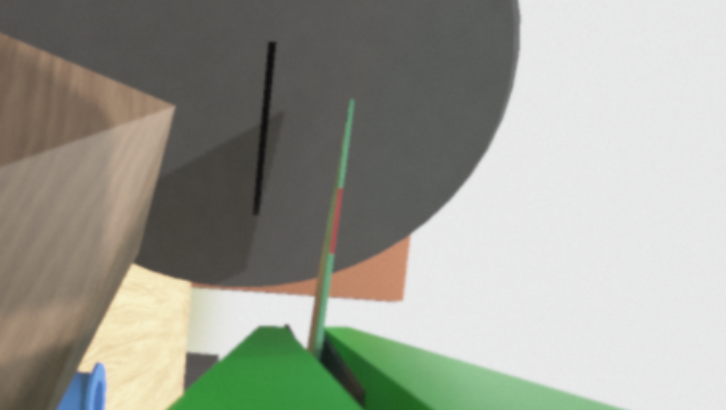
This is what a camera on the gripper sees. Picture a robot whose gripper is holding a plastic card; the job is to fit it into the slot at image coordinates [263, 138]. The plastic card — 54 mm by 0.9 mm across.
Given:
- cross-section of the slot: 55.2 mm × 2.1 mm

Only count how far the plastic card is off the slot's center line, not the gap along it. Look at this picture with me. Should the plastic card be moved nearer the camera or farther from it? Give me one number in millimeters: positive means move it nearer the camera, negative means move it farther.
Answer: +6.2 mm
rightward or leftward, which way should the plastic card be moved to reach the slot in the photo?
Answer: leftward
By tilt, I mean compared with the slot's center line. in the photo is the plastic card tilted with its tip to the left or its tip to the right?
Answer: right
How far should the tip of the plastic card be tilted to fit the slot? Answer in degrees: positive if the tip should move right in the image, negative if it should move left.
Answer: -5°
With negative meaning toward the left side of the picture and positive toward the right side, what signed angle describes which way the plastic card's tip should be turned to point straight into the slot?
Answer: -5°
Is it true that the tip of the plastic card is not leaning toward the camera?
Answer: Yes
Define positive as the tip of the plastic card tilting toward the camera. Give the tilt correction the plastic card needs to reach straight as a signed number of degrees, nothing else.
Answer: 8
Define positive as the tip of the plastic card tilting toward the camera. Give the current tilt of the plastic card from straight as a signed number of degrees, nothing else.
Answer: -8
